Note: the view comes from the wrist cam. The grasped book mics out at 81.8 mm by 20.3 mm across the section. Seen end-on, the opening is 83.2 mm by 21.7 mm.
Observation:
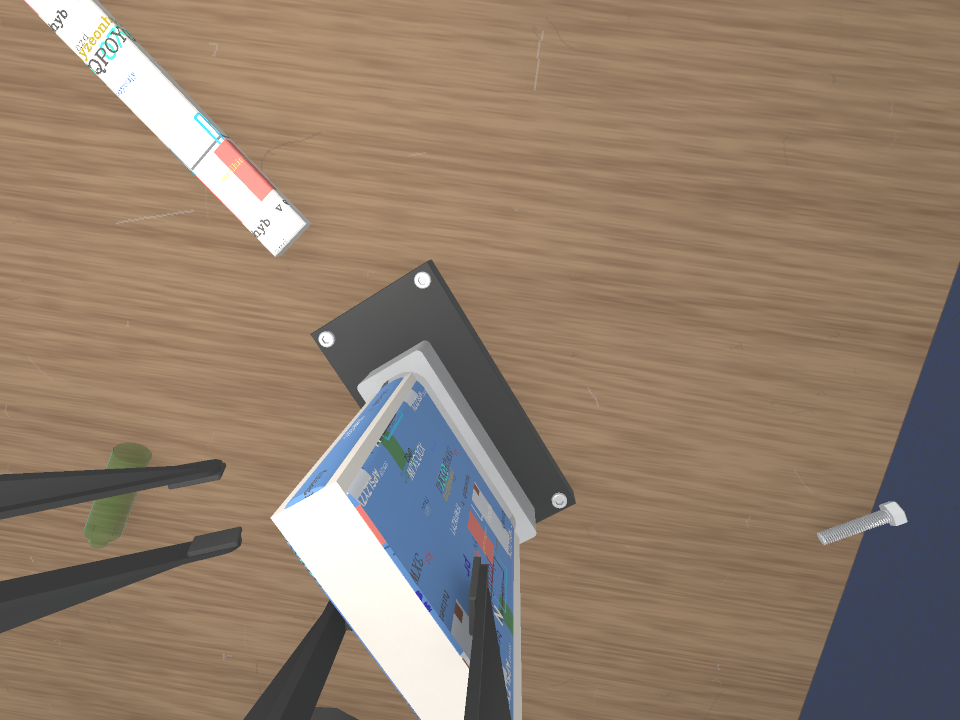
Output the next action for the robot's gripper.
It's lined up and straight, so push it straight in.
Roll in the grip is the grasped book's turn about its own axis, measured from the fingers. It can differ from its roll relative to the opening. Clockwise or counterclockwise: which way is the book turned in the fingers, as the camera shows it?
counterclockwise
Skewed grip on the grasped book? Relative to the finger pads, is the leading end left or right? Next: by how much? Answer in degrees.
0°
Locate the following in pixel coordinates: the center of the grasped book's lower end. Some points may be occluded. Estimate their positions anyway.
(447, 467)
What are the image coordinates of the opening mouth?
(449, 462)
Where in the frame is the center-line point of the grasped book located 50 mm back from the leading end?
(427, 540)
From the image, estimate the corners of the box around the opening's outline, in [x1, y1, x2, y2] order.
[380, 373, 514, 545]
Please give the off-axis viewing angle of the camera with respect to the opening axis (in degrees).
26°
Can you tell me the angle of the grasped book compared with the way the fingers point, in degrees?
0°
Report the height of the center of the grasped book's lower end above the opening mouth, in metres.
0.005 m
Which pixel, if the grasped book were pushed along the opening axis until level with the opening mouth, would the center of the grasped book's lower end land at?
(448, 462)
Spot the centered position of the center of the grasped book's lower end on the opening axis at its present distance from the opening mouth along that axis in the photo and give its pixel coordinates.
(447, 468)
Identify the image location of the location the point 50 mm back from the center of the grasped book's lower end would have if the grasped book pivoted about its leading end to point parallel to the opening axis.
(427, 539)
